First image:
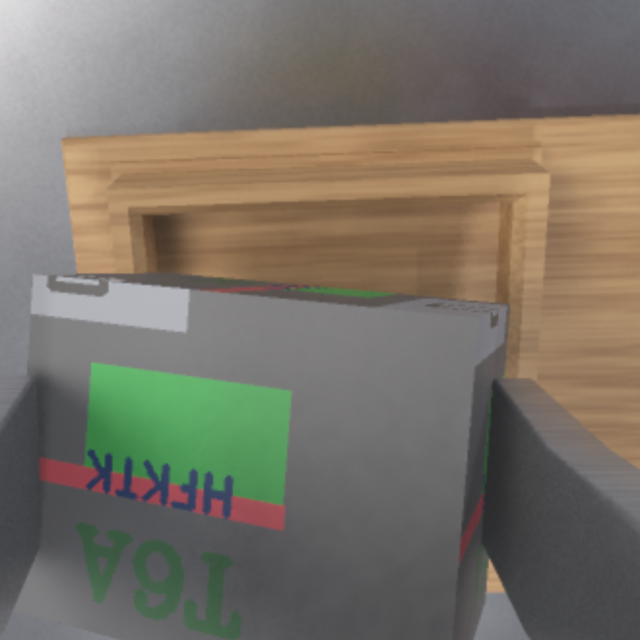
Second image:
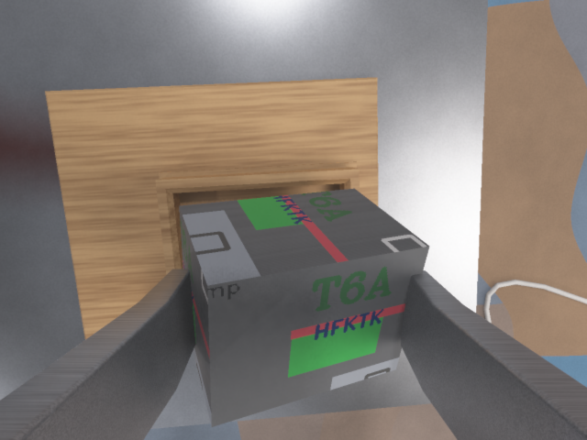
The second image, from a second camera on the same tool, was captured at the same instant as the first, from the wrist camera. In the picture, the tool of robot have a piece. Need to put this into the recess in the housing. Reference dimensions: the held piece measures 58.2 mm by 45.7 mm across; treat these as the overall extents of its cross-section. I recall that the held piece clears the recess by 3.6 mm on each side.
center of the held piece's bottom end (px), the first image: (315, 425)
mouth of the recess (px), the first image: (328, 350)
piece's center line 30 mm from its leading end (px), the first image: (246, 464)
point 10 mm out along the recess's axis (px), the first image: (329, 374)
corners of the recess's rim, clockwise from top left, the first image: (139, 217), (516, 205), (501, 472), (164, 476)
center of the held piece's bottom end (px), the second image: (270, 257)
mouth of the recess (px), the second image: (264, 256)
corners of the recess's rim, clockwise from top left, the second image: (171, 193), (345, 183), (348, 313), (186, 325)
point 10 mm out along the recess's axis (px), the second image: (264, 263)
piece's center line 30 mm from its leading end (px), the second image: (307, 314)
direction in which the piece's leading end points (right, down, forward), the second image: [-0.38, -0.45, 0.80]
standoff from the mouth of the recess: 19.1 mm
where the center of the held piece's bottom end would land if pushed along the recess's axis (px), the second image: (270, 243)
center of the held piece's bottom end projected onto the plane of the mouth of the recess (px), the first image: (314, 374)
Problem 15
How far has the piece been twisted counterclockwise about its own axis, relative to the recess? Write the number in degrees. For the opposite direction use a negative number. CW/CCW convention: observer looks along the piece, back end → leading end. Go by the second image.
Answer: -3
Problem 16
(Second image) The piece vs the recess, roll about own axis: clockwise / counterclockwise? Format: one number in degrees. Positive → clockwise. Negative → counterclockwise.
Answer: +3
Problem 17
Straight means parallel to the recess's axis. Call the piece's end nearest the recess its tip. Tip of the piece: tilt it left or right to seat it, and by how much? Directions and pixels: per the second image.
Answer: Right by 19°
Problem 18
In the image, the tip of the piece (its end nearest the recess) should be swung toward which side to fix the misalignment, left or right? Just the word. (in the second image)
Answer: right
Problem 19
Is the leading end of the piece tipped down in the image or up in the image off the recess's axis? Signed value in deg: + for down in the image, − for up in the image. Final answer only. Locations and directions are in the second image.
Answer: -17
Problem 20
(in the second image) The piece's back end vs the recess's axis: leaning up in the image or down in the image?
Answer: down
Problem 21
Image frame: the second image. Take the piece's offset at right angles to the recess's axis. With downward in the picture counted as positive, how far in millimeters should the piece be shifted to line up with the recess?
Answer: +4.9 mm
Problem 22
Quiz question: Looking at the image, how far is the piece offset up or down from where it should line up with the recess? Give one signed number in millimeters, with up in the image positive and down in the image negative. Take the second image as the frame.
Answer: +4.9 mm
